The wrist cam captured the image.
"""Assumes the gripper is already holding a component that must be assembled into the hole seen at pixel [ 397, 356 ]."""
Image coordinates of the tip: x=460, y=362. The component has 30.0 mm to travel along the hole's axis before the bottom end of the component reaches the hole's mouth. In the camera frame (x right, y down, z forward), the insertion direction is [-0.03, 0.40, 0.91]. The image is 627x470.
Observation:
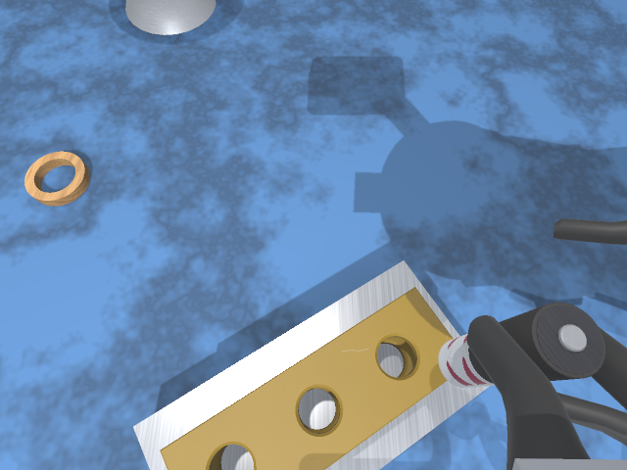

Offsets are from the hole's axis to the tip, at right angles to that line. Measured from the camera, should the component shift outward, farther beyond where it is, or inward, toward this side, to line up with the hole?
Inward

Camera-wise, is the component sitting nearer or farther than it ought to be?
farther

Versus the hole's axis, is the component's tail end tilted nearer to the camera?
No

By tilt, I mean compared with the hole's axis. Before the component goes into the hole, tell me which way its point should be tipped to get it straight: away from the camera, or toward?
Away

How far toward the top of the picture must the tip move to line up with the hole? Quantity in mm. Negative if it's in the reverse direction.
8.4
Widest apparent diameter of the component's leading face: 51 px
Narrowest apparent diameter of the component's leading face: 43 px
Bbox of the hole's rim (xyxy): [377, 335, 417, 377]
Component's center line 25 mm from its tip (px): x=502, y=353
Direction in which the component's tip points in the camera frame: [-0.07, 0.41, 0.91]
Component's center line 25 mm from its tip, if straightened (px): x=497, y=353
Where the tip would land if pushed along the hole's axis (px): x=431, y=369
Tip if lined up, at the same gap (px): x=419, y=346
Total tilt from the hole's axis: 2.7°
